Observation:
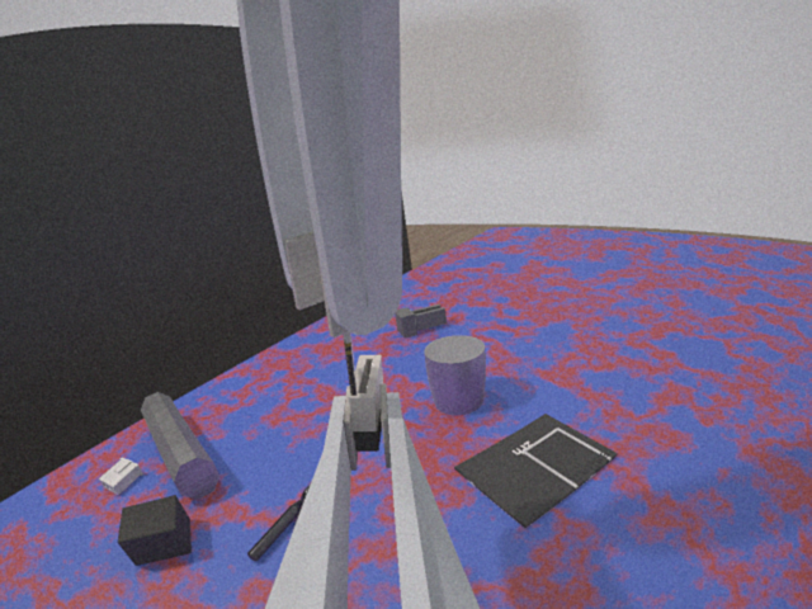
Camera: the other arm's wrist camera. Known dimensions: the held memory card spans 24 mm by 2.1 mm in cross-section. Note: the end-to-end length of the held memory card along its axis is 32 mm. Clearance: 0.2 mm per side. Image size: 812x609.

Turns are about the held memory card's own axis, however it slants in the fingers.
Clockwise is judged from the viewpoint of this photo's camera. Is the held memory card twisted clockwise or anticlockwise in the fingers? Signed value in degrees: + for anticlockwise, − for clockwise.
-30
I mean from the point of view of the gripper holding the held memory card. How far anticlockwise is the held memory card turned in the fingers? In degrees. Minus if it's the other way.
-30
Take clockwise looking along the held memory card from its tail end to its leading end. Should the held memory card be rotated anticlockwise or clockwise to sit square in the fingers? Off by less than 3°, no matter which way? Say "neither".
Anticlockwise
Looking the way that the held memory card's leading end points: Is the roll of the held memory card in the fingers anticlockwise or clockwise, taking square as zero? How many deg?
Clockwise, 30°
